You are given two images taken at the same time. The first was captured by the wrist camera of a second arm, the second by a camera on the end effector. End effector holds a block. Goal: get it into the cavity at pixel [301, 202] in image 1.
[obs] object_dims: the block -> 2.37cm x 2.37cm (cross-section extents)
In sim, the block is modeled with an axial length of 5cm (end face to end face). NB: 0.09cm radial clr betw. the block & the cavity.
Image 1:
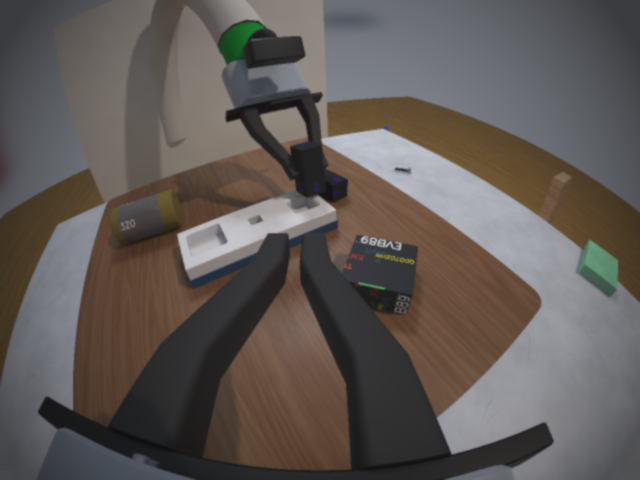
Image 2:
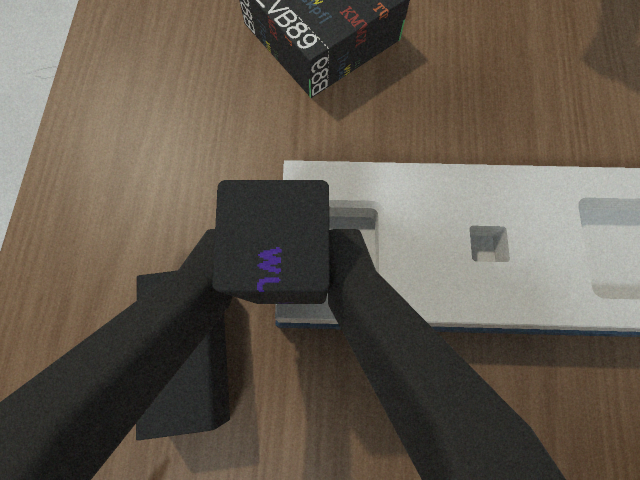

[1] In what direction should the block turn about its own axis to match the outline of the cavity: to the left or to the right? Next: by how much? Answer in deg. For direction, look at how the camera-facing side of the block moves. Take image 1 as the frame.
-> 1.5 degrees left

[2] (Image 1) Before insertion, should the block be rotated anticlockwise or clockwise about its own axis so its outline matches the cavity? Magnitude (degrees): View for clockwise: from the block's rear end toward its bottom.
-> 1.5 degrees clockwise

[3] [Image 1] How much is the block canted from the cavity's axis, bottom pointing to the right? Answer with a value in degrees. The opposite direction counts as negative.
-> 2.6

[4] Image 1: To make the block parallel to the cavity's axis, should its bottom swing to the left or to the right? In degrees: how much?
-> 2.6 degrees left

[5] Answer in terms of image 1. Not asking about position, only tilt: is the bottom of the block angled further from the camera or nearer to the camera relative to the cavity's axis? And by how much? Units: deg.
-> 4.4 degrees nearer

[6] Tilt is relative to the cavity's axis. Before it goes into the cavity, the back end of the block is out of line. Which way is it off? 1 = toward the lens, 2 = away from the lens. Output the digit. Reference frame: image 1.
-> 2

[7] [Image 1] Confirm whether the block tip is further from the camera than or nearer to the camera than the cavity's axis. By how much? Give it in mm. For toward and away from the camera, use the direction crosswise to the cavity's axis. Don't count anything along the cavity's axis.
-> 17.3 mm further

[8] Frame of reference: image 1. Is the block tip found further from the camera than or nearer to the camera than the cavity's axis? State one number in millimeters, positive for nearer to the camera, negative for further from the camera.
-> -17.3
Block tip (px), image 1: (310, 191)
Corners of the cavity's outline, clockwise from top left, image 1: (284, 201), (306, 194), (318, 204), (296, 212)
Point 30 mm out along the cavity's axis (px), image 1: (299, 176)
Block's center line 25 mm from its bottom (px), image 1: (308, 168)
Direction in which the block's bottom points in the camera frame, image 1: [0.09, 0.81, 0.58]
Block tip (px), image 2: (289, 267)
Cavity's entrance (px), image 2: (342, 240)
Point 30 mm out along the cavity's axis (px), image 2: (347, 208)
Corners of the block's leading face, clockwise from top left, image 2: (254, 232), (325, 232), (326, 303), (252, 303)
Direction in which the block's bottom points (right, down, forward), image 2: [0.00, 0.20, 0.98]
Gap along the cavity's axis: 3.1 mm
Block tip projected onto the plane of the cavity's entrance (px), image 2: (290, 269)
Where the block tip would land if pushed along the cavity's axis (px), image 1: (311, 193)
